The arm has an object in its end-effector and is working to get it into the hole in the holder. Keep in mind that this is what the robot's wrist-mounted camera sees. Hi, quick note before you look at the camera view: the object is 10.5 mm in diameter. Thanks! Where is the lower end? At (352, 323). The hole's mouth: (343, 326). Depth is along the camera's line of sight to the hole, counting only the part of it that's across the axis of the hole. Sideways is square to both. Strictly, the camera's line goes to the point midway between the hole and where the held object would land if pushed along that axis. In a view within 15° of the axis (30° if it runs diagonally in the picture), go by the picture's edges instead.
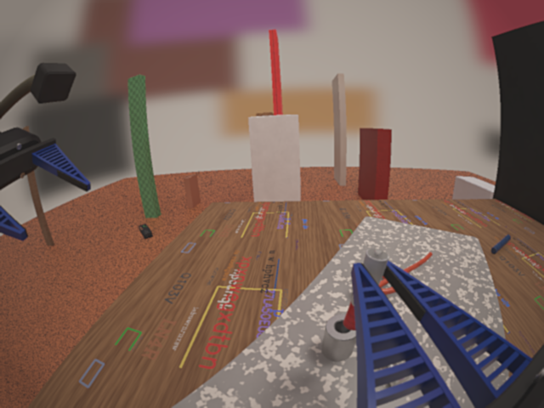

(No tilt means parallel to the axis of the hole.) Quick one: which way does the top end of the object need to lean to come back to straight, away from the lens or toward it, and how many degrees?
Toward the lens, 3°

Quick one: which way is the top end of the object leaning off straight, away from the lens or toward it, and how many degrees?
Away from the lens, 3°

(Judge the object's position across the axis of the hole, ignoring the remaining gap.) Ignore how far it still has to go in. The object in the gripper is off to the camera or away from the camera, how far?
To the camera, 15 mm.

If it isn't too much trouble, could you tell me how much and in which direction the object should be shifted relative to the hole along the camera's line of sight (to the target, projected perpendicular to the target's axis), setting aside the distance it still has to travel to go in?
15 mm away from the camera

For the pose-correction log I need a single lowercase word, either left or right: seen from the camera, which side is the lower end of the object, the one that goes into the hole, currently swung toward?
left

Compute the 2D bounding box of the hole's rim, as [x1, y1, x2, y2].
[334, 320, 351, 332]

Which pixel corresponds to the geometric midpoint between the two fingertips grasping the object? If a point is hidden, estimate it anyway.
(370, 266)

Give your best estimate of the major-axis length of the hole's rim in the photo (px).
17

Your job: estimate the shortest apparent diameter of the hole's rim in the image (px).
13

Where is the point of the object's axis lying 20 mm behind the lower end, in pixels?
(363, 296)

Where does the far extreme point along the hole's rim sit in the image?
(344, 320)

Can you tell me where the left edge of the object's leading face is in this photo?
(343, 321)

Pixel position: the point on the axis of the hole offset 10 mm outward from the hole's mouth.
(345, 316)

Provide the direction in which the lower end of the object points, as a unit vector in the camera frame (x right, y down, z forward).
[-0.06, 0.95, 0.32]

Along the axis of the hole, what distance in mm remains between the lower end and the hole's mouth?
21 mm

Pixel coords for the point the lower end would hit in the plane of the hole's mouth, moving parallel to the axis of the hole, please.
(345, 346)

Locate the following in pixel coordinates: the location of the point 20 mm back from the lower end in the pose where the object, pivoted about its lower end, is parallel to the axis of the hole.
(359, 296)
